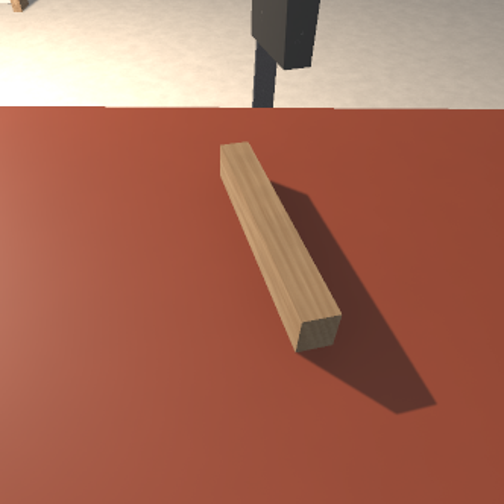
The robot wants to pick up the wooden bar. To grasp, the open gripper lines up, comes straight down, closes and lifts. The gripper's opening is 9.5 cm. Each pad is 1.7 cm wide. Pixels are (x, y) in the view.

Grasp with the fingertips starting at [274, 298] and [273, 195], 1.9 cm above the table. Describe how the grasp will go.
A finger hits the wooden bar on the way in.
